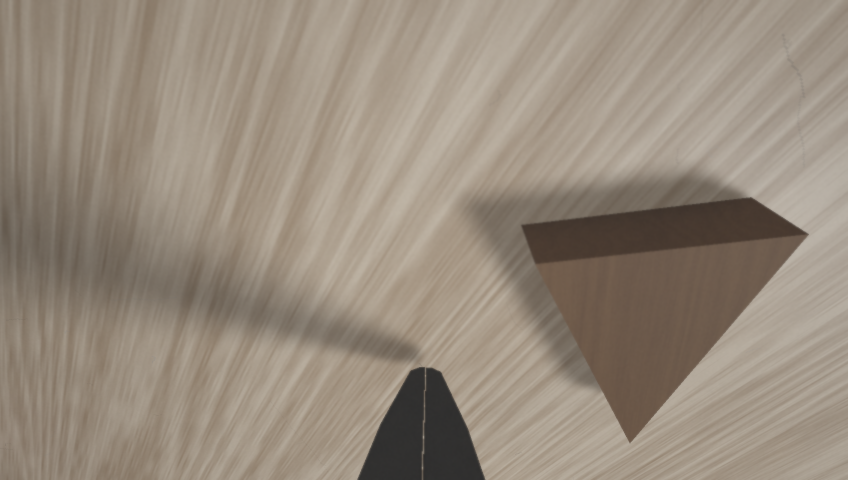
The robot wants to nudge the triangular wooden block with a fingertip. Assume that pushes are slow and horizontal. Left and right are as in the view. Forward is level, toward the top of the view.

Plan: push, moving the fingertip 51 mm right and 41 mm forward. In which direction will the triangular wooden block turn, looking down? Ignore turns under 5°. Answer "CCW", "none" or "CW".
CW

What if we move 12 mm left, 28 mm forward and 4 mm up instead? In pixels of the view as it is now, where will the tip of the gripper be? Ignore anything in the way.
[374, 305]

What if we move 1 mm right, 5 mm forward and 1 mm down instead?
[430, 360]

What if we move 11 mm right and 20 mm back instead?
[459, 417]
